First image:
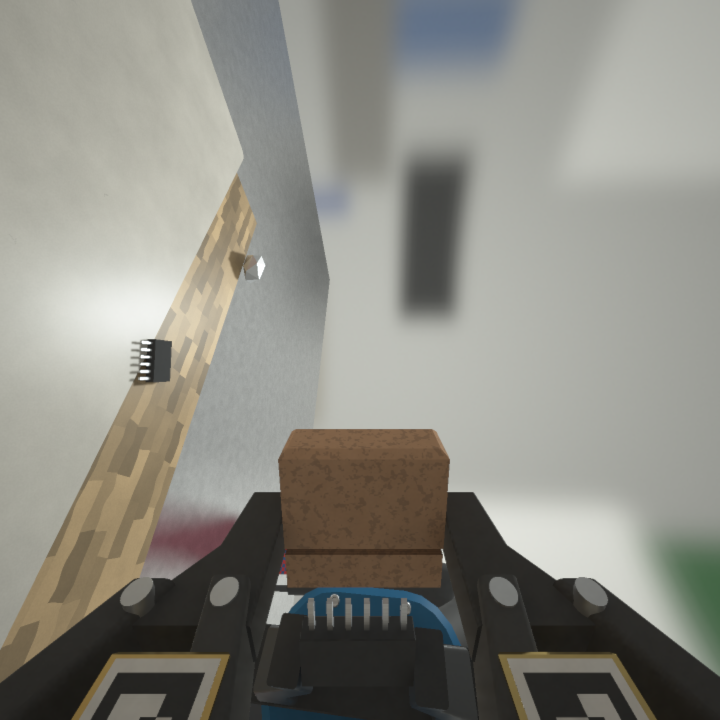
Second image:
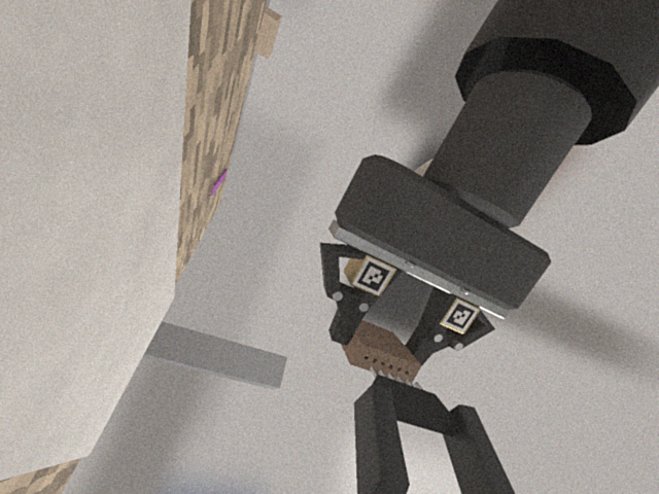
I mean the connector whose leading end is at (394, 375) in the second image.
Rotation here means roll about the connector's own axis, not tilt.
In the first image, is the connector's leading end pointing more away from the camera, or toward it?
Toward
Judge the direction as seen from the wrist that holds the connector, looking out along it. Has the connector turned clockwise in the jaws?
Yes
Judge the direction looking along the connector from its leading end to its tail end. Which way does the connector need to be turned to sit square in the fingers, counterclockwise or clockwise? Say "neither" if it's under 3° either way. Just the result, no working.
Clockwise
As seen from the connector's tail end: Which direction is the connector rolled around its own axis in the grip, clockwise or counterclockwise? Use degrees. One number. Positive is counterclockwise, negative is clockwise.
-6
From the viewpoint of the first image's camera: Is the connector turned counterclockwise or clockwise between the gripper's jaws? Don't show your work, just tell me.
Counterclockwise
